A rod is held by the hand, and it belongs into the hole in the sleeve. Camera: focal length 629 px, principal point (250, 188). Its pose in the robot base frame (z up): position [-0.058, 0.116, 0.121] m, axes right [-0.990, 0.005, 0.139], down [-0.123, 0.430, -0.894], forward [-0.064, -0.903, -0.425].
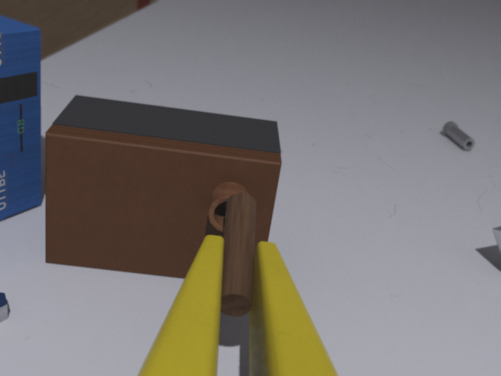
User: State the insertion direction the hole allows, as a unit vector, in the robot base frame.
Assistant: [0.00, -1.00, 0.00]
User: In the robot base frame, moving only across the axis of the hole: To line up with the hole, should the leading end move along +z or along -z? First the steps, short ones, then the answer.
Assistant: Move right ≈ -3.6 mm, along [-1.00, 0.00, 0.10]
Move farther from the camera ≈ 4.7 mm, along [-0.10, 0.00, -1.00]
z: -3.6 × 0.1 + 4.7 × -1.0 = -5.1 mm
So: -z
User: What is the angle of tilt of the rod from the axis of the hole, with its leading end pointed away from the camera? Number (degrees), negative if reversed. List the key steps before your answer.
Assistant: If it were straight, the rod would be seen about 27° from end-on
It's seen about 42° from end-on
Its rear end leans 42 - 27 = 15° farther from the camera, so its leading end points closer to the camera
So: -15
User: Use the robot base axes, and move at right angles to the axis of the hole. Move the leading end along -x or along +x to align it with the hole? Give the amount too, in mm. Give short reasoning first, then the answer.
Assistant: Move right ≈ -3.6 mm, along [-1.00, 0.00, 0.10]
Move farther from the camera ≈ 4.7 mm, along [-0.10, 0.00, -1.00]
x: -3.6 × -1.0 + 4.7 × -0.1 = 3.1 mm
So: +x, 3.1 mm
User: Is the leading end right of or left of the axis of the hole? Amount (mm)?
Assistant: right, 3.6 mm
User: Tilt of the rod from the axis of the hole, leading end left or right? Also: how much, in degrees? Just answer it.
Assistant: right, 2 degrees
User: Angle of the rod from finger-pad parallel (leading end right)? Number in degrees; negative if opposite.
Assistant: 0
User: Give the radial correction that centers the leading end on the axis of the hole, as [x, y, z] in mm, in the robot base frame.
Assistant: [3.1, 0.0, -5.0]
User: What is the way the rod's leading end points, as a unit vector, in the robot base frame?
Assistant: [-0.01, -0.97, 0.26]
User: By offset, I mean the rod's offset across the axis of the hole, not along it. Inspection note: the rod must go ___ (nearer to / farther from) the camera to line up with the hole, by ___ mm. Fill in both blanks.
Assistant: Farther from, 4.7 mm
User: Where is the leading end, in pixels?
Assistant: (241, 204)
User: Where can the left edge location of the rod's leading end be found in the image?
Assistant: (226, 203)
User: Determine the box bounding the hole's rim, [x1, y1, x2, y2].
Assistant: [213, 202, 244, 229]
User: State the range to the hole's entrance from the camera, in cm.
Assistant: 19.0 cm
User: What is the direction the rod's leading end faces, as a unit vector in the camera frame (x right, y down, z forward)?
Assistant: [0.04, -0.65, 0.76]
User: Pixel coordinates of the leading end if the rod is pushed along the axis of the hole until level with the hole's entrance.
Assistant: (241, 202)
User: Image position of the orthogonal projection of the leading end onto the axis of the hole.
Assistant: (229, 217)
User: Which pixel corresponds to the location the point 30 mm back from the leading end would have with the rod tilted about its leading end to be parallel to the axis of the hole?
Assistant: (240, 257)
